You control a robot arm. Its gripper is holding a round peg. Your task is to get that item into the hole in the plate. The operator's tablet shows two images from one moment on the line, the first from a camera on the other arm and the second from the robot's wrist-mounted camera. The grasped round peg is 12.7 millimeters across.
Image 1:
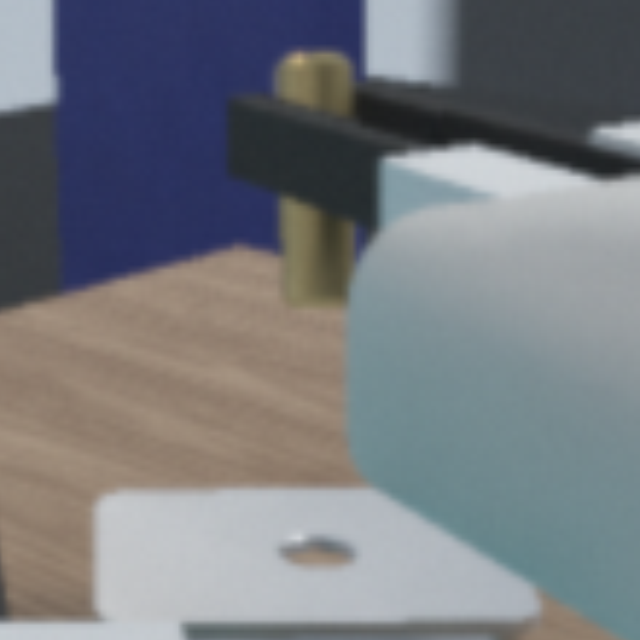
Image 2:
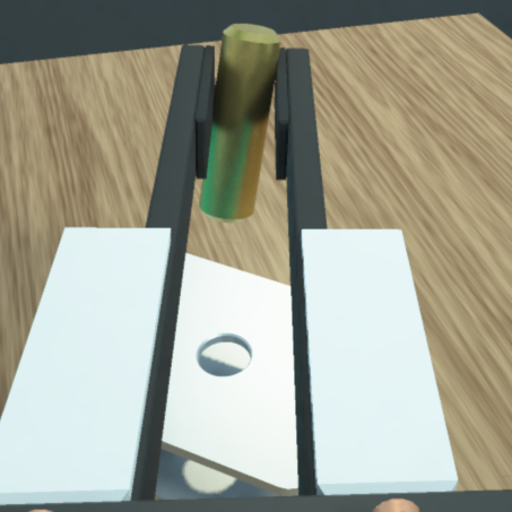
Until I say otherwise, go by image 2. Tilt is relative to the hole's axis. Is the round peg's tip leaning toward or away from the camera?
It's leaning toward the camera.
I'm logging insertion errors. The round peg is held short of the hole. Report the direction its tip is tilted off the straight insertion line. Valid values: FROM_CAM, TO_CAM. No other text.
TO_CAM
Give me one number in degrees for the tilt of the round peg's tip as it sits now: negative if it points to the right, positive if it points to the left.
+7°
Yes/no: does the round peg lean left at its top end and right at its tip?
no
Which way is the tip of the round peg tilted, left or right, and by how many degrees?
Left, 7 degrees
